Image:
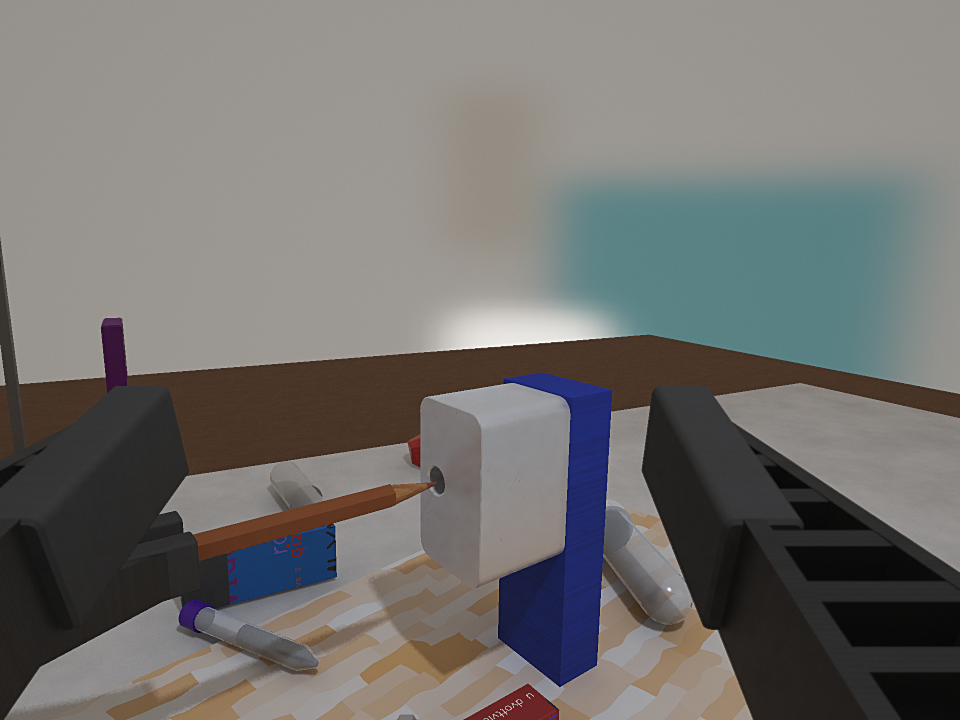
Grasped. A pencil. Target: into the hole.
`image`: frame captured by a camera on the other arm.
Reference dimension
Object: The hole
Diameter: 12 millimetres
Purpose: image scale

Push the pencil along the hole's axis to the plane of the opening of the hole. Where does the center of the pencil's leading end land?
(436, 483)
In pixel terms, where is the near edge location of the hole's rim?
(442, 478)
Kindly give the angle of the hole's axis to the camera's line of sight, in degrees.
59 degrees
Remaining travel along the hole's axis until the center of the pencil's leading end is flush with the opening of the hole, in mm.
0.2 mm
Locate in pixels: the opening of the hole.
(435, 480)
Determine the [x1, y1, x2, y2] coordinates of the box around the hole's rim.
[428, 467, 443, 494]
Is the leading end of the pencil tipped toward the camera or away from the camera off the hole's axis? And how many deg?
0 degrees
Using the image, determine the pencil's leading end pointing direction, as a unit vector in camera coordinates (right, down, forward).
[0.79, -0.10, 0.60]
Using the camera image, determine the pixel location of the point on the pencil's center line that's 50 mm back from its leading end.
(325, 513)
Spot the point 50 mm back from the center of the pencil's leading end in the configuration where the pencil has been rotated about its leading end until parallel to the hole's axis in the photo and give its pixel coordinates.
(325, 512)
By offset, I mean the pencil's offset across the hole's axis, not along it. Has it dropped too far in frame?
Yes
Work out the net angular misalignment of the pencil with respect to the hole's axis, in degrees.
0 degrees
